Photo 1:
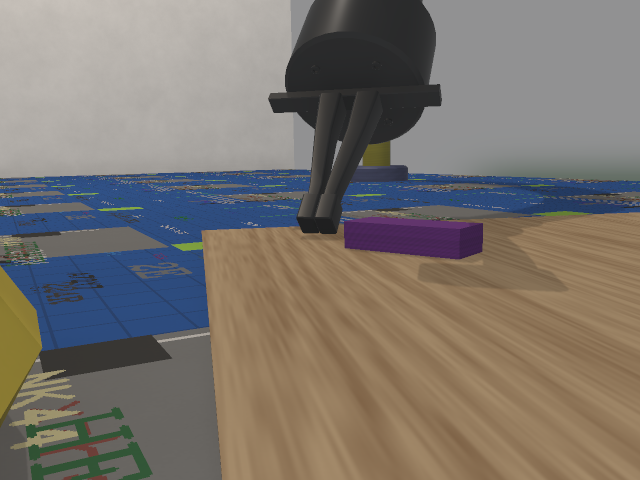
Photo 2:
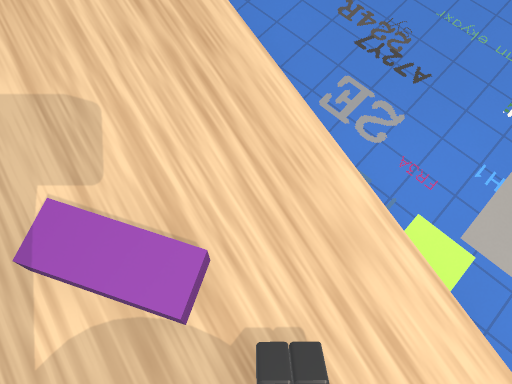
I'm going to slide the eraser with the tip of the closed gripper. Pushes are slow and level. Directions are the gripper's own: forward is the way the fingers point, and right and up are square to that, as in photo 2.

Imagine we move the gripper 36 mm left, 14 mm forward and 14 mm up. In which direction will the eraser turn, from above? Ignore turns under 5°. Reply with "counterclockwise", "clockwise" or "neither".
neither

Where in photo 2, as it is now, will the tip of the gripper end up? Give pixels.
(164, 290)

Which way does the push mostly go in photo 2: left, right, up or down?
left

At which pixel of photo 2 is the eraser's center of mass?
(115, 260)
